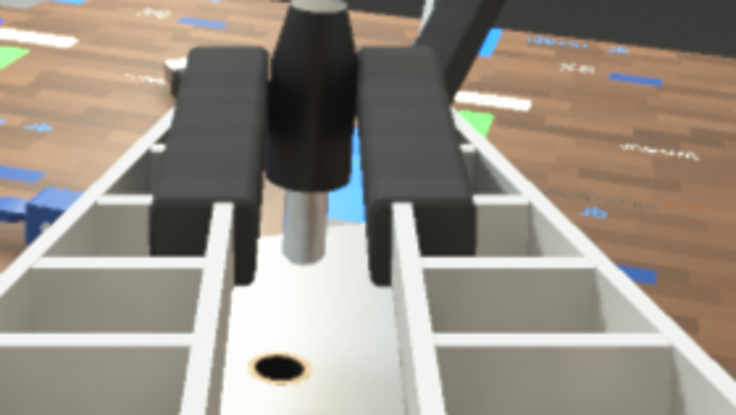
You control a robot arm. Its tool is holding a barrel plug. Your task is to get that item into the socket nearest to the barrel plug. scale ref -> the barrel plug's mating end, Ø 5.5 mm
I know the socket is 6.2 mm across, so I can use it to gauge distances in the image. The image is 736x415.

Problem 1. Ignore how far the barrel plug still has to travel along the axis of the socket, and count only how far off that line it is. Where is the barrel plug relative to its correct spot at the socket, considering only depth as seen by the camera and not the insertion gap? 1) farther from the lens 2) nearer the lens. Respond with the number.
1
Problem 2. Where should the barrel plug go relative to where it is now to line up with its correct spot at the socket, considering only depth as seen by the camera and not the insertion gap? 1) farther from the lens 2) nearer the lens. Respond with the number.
2
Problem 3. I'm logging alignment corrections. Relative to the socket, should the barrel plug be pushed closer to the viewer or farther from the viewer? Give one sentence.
It should be pushed closer to the viewer.
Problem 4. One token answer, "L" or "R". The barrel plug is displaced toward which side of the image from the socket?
R
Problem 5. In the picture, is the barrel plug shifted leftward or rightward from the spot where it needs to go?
It's shifted rightward.
